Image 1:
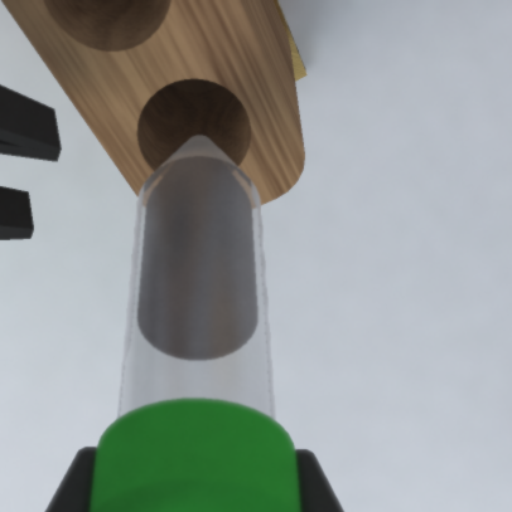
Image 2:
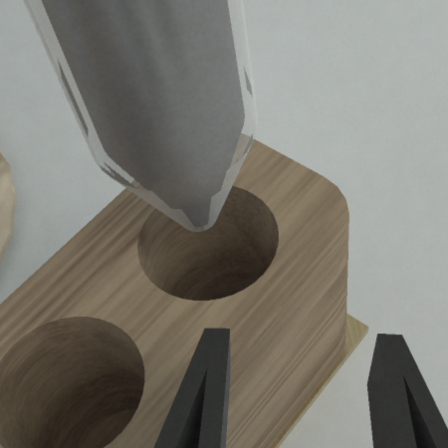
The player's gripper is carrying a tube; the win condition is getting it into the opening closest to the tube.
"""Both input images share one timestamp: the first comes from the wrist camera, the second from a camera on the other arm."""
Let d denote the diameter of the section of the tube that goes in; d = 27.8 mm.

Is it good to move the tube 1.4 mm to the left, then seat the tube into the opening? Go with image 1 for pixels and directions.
Yes. It's already straight, so go ahead.
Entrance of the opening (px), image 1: [194, 136]
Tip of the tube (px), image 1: [199, 148]
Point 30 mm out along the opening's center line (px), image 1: [192, 212]
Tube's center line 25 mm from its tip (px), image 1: [198, 213]
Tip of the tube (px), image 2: [199, 217]
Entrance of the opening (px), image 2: [208, 239]
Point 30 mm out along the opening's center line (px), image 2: [178, 132]
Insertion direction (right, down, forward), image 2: [0.06, 0.52, 0.85]
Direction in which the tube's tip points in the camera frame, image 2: [0.06, 0.52, 0.85]
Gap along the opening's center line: 5.8 mm
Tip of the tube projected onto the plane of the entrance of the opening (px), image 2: [203, 234]
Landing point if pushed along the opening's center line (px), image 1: [199, 134]
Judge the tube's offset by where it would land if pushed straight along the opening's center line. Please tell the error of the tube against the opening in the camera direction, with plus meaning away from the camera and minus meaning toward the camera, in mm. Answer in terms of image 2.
+1.3 mm
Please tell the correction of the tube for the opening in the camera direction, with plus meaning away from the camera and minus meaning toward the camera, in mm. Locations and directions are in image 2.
-1.3 mm
